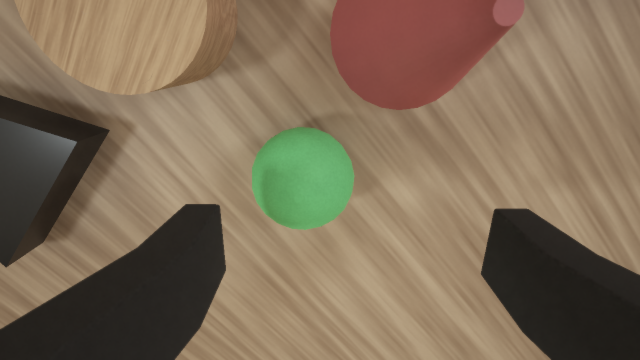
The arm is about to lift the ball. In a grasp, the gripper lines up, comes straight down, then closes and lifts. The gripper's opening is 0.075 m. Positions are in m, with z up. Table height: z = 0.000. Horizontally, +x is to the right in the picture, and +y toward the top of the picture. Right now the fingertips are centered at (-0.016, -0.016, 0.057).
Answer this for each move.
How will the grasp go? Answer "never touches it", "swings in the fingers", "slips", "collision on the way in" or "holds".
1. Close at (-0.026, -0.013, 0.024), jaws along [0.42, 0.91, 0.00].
collision on the way in
